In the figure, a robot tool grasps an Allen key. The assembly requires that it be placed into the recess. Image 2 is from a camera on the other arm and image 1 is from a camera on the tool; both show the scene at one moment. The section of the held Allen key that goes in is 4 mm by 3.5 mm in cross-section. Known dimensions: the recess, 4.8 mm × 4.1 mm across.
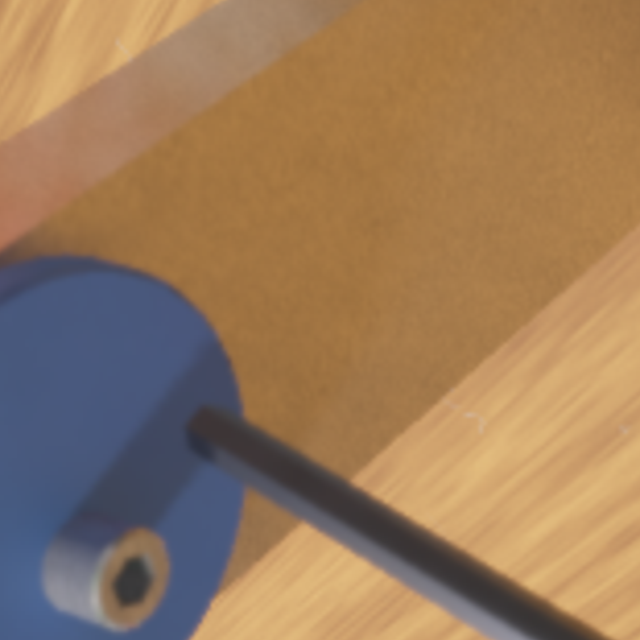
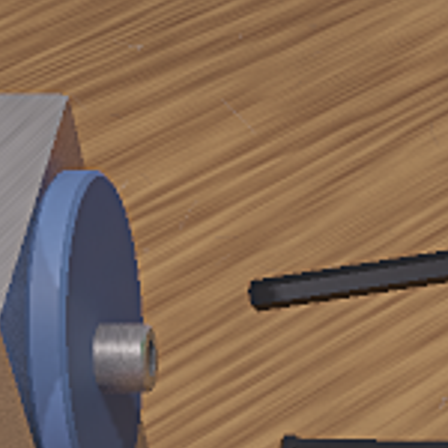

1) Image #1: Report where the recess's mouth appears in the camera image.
x=134, y=581
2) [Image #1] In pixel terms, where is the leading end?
x=204, y=427
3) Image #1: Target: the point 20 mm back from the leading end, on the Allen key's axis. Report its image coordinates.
x=374, y=531
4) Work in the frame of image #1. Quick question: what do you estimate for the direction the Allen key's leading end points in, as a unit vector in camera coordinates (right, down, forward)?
[-0.68, -0.36, 0.64]
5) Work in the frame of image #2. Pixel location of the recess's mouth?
x=151, y=358
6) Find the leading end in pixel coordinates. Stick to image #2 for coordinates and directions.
x=252, y=296
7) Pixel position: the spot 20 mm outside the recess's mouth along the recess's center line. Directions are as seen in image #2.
x=321, y=360
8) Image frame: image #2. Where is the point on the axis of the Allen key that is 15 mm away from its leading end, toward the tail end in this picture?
x=367, y=278
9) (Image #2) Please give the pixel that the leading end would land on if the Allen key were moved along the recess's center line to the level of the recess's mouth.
x=173, y=295
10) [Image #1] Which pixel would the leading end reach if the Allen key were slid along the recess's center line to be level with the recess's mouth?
x=108, y=396
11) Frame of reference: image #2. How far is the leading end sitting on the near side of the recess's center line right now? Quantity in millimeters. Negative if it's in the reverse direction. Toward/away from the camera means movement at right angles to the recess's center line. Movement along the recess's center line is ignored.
-13.6
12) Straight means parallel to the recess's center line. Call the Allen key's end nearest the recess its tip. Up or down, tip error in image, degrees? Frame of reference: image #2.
Down 9°
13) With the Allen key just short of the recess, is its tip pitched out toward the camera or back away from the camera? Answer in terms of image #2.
Back away from the camera
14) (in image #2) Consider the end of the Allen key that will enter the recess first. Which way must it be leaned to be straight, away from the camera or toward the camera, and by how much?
Toward the camera, 9°
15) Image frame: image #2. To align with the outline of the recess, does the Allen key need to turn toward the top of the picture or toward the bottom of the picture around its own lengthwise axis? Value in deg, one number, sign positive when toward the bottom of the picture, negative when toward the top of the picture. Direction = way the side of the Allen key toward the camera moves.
5
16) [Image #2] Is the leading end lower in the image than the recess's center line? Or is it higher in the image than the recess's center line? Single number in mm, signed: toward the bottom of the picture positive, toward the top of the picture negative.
-7.7
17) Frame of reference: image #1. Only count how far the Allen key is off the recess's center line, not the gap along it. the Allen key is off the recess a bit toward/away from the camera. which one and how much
toward, 9.4 mm
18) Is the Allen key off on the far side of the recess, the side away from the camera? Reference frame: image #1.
No
